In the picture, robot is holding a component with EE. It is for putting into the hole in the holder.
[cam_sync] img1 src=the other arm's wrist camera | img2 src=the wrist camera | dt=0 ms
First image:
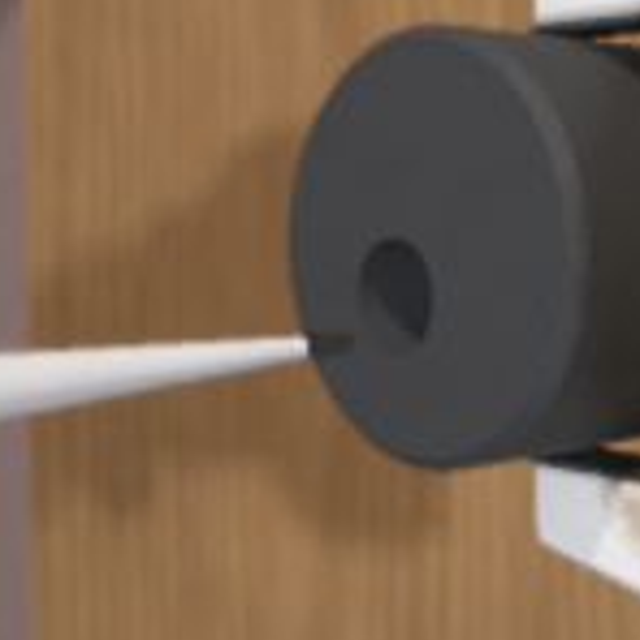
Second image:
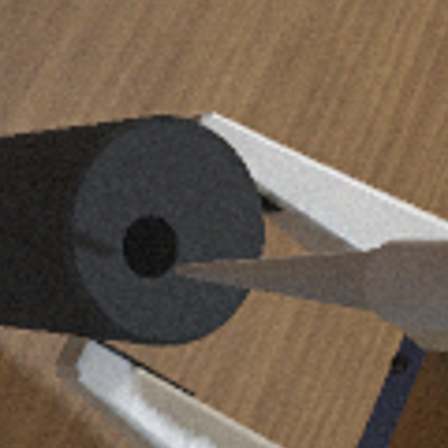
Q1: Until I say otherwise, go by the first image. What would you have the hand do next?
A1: Swing the component's tail end 2.1° toward the top of the picture and 4.9° toward the viewer, pivoting on its leading end. Shift the component 3.6 mm toward the top of the picture. Then push it straight in.
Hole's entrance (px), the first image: (393, 297)
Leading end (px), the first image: (302, 347)
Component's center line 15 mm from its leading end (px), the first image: (126, 370)
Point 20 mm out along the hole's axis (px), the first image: (189, 310)
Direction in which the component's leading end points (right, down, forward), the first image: [0.79, -0.05, 0.61]
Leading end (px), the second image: (179, 270)
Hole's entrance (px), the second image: (150, 247)
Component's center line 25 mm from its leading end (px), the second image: (263, 274)
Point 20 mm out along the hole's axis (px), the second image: (222, 248)
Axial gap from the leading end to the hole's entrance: 10.1 mm
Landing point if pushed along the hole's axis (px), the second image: (145, 268)
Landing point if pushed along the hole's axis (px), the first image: (400, 339)
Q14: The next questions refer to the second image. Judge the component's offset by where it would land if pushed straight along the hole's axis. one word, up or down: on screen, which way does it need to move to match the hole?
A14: up
